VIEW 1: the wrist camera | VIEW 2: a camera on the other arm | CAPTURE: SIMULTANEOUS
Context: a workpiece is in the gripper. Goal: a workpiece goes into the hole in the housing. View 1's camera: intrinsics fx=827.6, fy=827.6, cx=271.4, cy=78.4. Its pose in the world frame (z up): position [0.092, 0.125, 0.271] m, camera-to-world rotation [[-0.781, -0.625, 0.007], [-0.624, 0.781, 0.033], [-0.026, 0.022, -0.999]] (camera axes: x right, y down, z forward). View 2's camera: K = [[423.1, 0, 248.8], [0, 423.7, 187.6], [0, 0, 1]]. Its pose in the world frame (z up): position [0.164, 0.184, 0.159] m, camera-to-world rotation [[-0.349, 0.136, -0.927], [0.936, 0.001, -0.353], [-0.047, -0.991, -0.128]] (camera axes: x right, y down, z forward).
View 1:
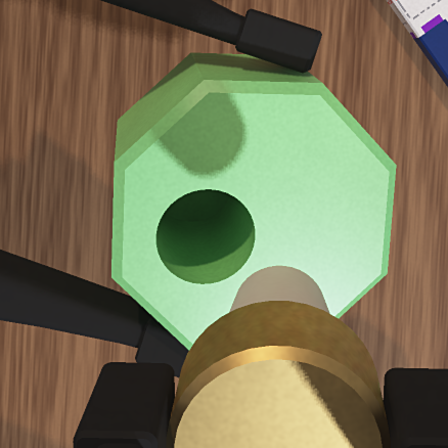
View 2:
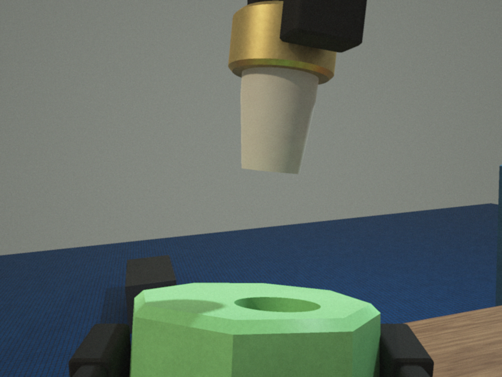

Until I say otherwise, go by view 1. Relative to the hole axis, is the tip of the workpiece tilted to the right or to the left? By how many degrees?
Right, 10°
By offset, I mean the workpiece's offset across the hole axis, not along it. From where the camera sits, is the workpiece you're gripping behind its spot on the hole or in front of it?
Behind
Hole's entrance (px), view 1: (206, 237)
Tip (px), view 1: (279, 308)
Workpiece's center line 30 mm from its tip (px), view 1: (278, 430)
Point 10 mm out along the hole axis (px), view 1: (211, 258)
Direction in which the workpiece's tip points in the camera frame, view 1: [0.01, -0.18, 0.98]
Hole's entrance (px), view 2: (277, 303)
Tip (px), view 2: (270, 171)
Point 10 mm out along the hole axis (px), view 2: (278, 254)
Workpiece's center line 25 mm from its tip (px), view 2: (281, 61)
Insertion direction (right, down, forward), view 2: [-0.04, 0.99, -0.10]
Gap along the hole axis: 28.7 mm
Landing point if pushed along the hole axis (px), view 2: (266, 297)
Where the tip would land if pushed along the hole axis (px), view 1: (252, 238)
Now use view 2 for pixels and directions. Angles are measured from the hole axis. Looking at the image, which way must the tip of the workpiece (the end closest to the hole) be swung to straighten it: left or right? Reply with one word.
right
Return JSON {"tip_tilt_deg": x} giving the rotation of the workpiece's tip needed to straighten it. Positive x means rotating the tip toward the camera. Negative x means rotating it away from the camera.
{"tip_tilt_deg": 9}
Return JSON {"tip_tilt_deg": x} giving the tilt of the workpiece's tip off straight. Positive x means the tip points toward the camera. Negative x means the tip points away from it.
{"tip_tilt_deg": -9}
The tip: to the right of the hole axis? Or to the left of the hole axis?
Left
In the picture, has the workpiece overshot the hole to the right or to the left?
It has overshot to the left.
